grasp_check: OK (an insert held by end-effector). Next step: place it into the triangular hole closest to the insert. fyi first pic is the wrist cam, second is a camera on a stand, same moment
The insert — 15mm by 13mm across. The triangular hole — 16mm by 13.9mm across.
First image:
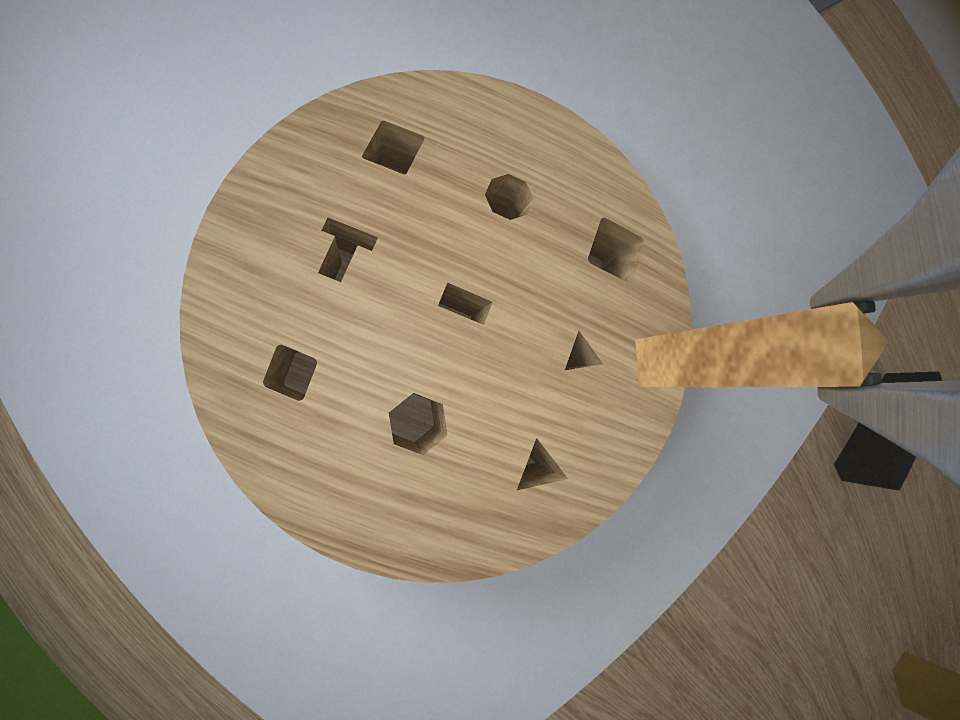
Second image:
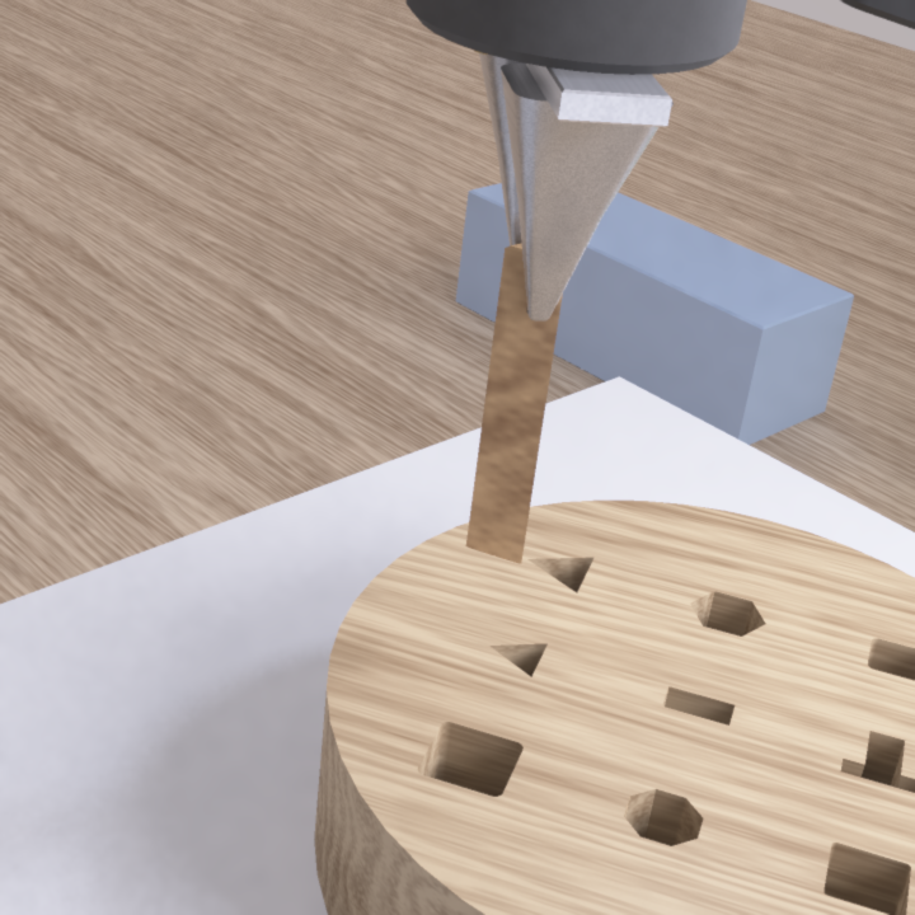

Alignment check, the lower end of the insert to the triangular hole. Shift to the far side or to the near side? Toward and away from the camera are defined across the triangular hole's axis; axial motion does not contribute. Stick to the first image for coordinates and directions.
Near side
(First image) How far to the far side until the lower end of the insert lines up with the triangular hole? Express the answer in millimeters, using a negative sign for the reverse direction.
-9.0
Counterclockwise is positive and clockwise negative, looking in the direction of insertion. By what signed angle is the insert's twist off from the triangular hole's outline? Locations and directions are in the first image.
+26°
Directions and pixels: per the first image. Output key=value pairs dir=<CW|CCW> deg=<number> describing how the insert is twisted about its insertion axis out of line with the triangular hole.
dir=CCW deg=26
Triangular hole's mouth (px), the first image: (582, 354)
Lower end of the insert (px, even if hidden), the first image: (647, 362)
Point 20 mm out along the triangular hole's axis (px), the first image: (607, 351)
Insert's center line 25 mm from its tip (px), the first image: (695, 358)
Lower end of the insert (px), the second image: (499, 548)
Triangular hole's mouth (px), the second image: (523, 655)
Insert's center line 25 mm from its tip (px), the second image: (511, 463)
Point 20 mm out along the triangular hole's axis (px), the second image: (533, 592)
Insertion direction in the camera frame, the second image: [-0.10, 0.86, 0.50]
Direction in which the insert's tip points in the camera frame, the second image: [-0.10, 0.86, 0.50]
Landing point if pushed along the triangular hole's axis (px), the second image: (485, 644)
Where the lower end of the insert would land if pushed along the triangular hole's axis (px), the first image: (605, 365)
